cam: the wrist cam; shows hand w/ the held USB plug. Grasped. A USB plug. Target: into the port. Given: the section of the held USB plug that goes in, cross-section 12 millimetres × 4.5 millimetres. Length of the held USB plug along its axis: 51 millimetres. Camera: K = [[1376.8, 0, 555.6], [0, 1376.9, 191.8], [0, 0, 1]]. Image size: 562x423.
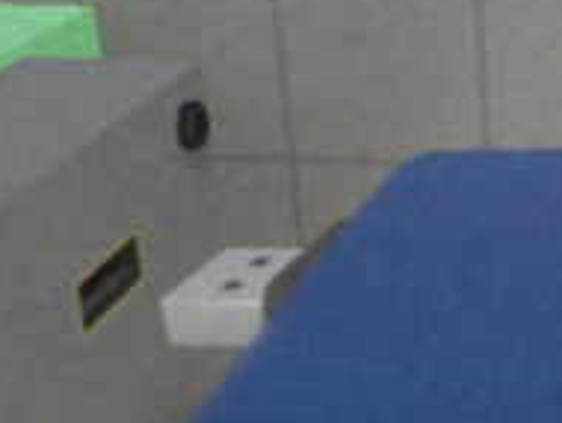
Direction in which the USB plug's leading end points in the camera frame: [-0.95, 0.01, 0.32]
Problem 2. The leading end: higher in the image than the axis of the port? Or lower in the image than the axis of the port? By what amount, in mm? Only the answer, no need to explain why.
Lower, 0.8 mm
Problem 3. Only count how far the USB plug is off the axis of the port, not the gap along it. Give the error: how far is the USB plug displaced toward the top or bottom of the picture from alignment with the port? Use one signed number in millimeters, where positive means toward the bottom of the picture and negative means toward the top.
+0.8 mm
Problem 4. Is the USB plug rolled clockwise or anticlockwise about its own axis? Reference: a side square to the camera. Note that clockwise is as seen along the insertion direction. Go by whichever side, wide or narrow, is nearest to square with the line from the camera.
Anticlockwise
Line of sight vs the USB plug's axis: 57 degrees
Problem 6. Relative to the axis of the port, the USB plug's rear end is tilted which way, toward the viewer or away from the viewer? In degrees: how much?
Toward, 10 degrees
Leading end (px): (198, 295)
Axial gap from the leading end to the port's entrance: 9.1 mm
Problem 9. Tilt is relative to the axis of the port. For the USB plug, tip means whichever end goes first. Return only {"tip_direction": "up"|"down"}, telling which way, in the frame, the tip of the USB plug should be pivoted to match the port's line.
{"tip_direction": "up"}
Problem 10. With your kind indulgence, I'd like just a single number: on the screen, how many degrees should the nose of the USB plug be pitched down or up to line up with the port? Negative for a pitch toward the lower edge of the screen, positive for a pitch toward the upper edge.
+2°
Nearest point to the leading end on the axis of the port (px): (201, 286)
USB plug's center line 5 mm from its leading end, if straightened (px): (249, 298)
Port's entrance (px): (110, 281)
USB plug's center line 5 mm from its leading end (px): (245, 295)
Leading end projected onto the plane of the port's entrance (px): (106, 290)
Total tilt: 10 degrees
